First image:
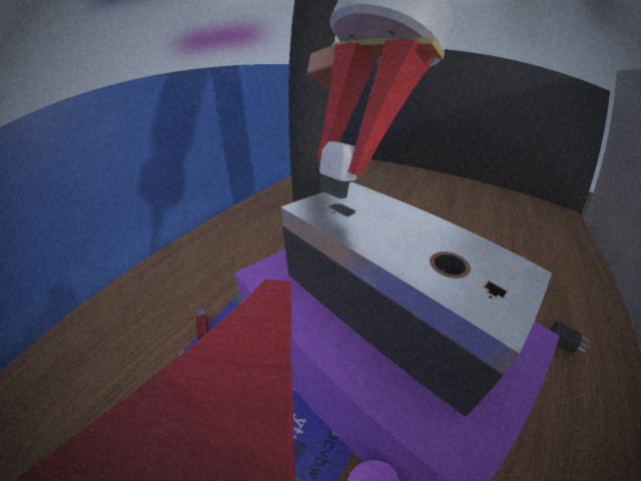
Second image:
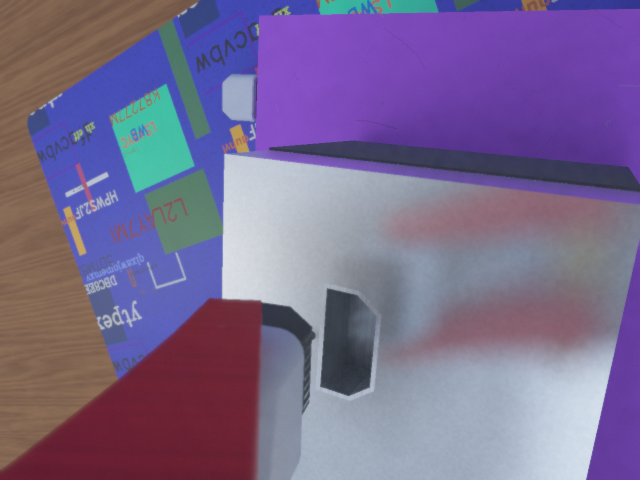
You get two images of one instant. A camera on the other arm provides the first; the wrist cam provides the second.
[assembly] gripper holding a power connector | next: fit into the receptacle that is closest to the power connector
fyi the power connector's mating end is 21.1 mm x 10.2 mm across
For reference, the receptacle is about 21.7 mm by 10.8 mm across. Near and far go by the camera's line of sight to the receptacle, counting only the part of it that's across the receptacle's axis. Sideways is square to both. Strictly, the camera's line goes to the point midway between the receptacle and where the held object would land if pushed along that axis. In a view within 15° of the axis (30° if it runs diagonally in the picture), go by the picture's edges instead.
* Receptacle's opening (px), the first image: (342, 209)
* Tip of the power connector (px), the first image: (334, 193)
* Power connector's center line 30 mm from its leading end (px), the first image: (341, 151)
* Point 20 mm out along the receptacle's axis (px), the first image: (342, 183)
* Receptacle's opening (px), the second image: (347, 345)
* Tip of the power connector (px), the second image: (284, 359)
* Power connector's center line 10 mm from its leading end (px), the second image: (263, 387)
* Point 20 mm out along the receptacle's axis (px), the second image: (297, 390)
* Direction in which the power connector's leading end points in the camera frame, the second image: [0.28, -0.24, 0.93]
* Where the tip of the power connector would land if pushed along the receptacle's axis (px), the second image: (319, 332)
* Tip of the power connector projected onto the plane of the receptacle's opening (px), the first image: (334, 211)

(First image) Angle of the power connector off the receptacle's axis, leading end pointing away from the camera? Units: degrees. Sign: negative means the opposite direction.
-7

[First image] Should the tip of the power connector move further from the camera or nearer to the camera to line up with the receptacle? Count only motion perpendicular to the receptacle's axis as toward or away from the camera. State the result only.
Further

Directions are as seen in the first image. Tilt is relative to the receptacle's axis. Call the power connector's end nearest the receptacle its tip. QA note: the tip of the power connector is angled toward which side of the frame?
Left

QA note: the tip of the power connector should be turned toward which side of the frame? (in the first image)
Right

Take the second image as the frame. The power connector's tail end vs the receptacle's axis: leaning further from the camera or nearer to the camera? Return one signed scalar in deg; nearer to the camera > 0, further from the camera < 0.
7

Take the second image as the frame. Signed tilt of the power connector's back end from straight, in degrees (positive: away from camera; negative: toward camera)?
-7°

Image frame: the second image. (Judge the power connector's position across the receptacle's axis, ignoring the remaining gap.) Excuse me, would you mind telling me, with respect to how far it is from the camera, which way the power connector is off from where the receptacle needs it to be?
Too far from the camera
